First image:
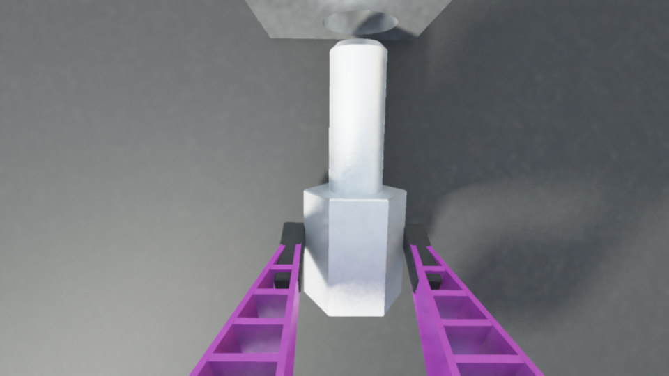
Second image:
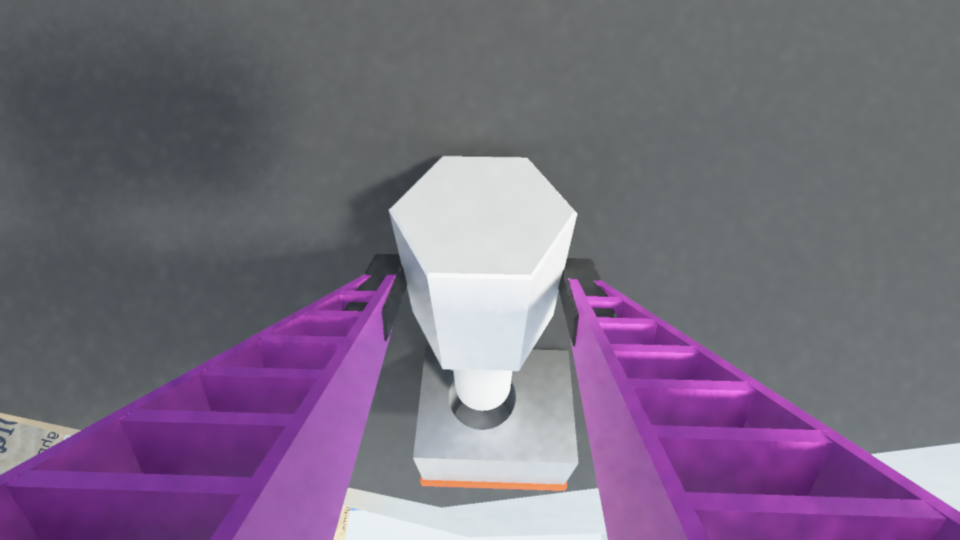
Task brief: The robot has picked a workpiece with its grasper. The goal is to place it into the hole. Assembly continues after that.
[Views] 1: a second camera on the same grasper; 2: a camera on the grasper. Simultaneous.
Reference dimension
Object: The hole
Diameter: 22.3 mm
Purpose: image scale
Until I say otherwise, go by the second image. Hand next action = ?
It's lined up and straight, so guide it straight in.
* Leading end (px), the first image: (358, 44)
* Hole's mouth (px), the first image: (359, 23)
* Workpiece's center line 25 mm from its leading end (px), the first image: (356, 127)
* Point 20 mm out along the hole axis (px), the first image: (358, 93)
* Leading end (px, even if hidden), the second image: (482, 385)
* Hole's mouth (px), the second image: (482, 396)
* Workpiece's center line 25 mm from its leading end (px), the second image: (482, 351)
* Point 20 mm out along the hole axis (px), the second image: (482, 371)
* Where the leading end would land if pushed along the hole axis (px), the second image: (482, 392)
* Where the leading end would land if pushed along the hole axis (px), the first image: (359, 25)
